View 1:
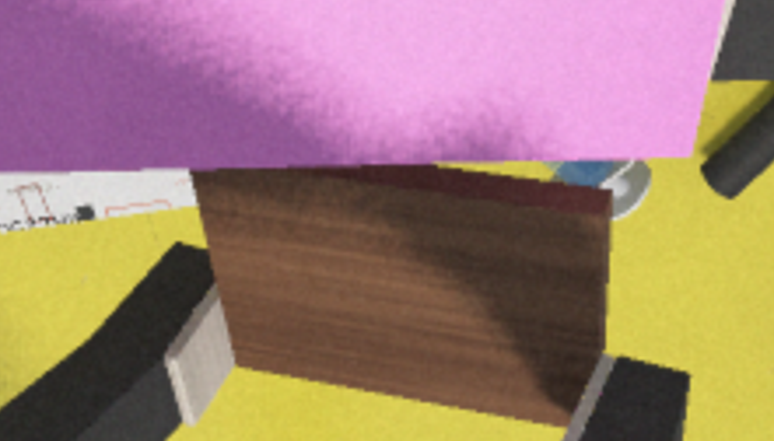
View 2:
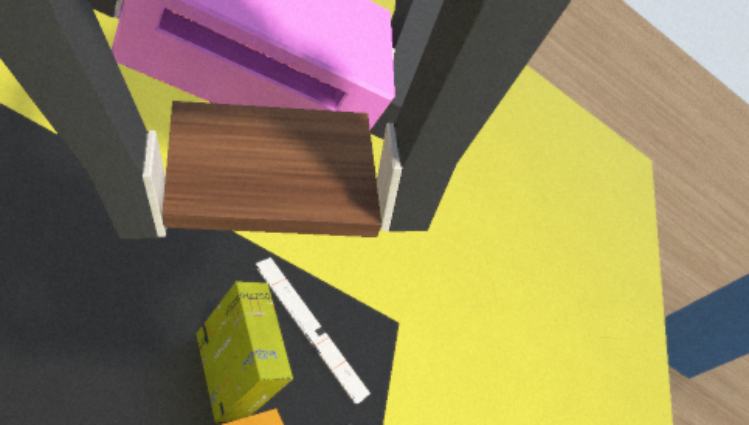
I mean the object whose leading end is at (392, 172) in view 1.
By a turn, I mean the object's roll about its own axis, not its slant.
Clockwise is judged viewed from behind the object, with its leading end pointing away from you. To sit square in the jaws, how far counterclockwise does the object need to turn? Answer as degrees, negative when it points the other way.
6

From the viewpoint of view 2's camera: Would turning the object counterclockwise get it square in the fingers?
yes

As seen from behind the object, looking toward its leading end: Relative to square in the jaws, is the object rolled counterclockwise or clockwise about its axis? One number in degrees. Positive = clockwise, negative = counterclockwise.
6

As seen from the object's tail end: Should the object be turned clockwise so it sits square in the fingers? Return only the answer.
no
